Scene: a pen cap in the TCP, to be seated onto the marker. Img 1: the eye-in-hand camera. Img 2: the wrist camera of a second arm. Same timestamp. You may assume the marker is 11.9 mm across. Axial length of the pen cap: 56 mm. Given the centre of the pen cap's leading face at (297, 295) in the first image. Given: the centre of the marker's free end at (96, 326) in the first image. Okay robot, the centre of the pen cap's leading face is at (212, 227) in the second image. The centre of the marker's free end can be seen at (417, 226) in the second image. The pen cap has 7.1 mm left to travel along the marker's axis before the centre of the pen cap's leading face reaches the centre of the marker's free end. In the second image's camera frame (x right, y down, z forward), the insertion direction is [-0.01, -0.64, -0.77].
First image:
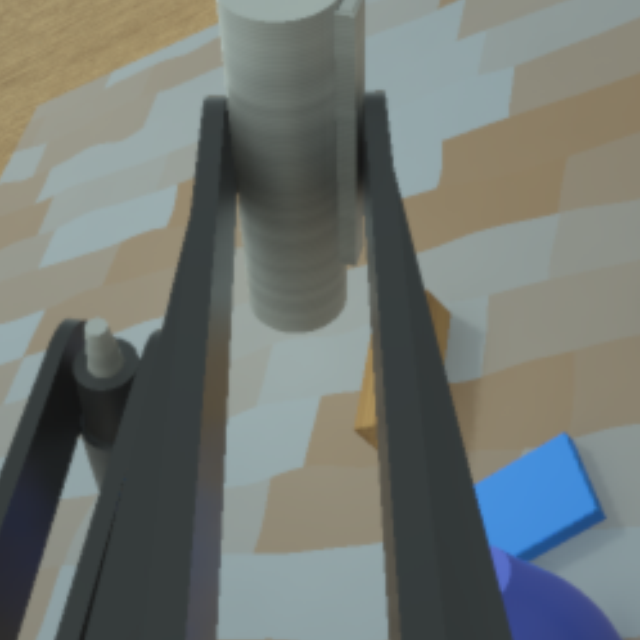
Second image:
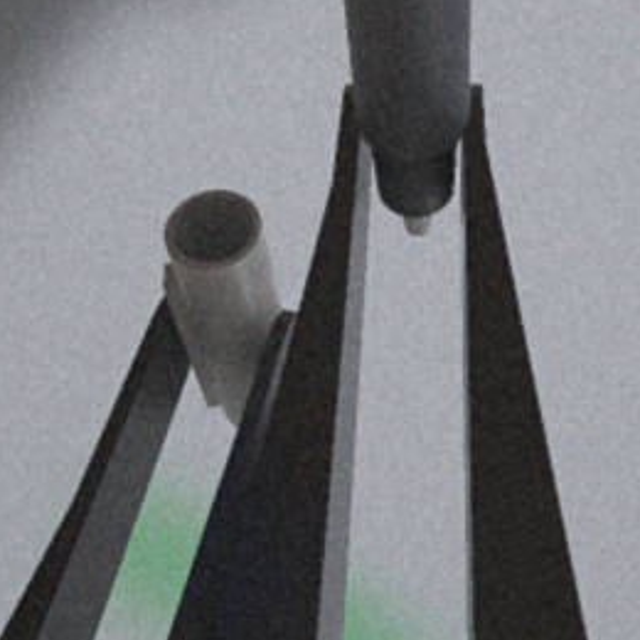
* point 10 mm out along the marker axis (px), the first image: (84, 285)
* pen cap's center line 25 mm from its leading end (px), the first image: (290, 175)
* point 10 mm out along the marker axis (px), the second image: (419, 264)
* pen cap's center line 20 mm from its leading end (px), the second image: (232, 296)
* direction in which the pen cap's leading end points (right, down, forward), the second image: [0.00, -0.63, -0.78]
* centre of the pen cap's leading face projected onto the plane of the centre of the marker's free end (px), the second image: (204, 199)
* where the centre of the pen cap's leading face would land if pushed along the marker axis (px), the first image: (299, 324)

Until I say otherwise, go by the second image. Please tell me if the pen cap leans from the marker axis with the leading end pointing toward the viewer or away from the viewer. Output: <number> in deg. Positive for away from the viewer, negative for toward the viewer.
-1

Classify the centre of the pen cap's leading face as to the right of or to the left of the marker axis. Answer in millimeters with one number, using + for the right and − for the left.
-30

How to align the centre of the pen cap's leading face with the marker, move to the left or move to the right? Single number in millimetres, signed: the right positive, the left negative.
30

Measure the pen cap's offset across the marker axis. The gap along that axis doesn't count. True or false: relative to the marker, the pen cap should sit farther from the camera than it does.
False

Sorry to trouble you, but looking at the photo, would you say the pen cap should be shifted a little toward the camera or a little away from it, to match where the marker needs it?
toward

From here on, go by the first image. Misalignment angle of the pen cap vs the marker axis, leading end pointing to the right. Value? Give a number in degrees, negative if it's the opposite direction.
-1
